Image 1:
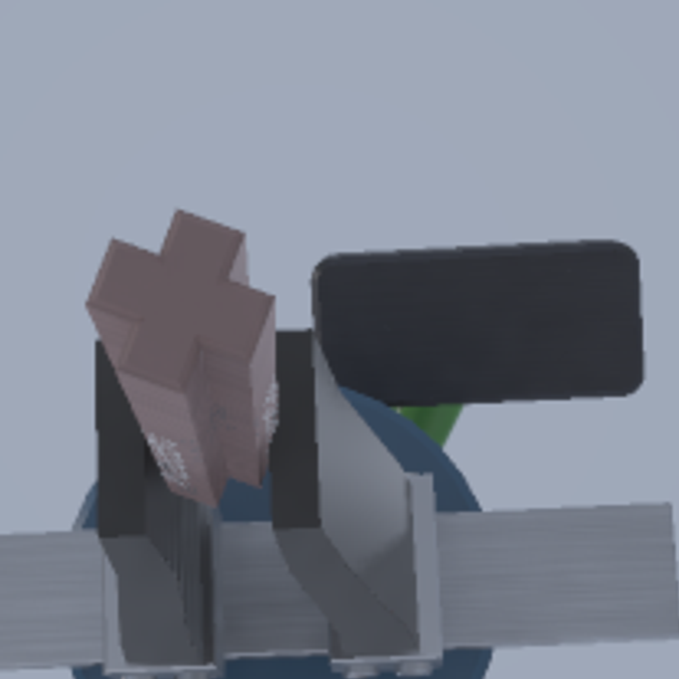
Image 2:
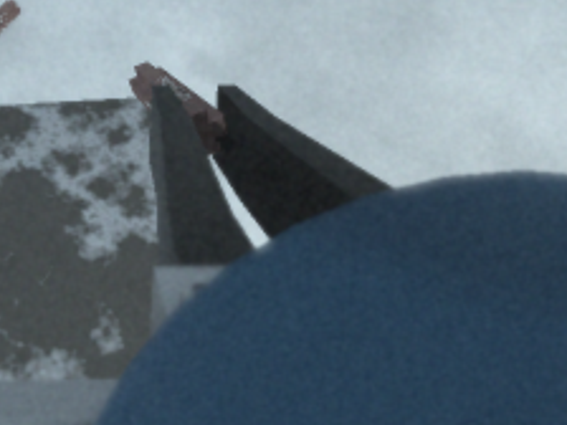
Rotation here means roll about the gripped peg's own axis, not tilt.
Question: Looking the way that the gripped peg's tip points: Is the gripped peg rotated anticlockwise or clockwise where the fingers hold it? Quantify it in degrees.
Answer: anticlockwise, 22 deg
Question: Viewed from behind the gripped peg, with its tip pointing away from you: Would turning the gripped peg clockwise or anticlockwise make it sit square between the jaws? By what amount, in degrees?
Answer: clockwise, 22 deg
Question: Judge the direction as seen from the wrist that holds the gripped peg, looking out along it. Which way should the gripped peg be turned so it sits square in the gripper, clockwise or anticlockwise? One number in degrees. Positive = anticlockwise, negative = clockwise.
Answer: -22
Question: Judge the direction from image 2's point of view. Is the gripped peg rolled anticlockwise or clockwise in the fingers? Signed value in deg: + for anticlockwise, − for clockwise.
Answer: 22
